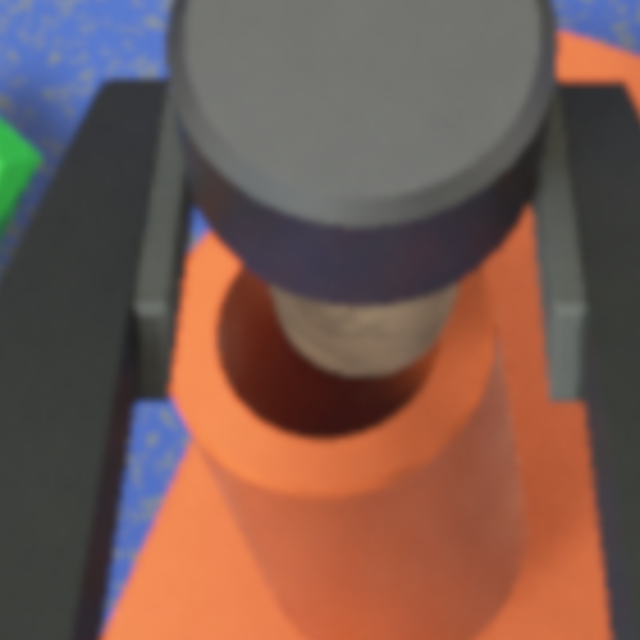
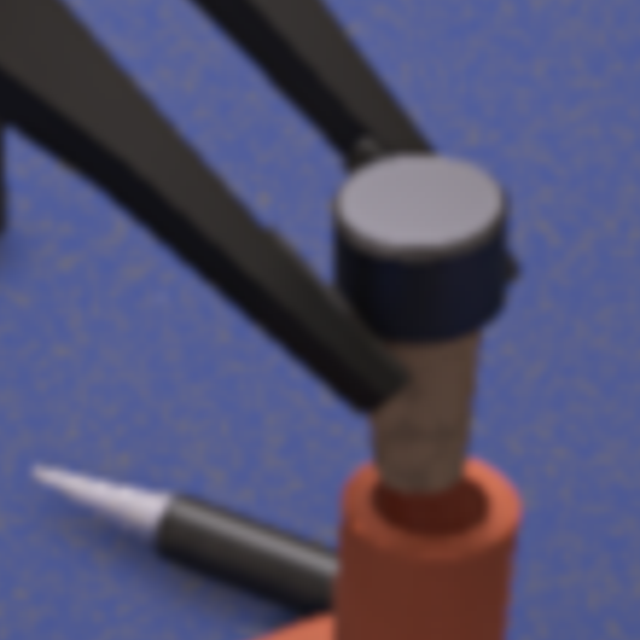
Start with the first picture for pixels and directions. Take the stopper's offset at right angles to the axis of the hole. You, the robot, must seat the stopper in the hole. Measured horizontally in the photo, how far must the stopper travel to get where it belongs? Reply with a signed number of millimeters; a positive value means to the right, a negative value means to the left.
-3 mm
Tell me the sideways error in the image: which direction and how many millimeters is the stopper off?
Right, 3 mm
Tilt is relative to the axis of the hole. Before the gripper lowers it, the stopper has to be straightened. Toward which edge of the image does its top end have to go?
Left
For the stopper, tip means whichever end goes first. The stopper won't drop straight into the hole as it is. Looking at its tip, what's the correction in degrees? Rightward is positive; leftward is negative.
+4.7°
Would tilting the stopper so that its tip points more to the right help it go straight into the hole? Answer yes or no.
yes
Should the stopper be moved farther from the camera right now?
Yes
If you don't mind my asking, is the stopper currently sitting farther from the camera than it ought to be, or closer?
closer
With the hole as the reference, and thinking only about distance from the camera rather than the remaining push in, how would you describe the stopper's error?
Closer to the camera than the target
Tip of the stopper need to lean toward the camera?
Yes
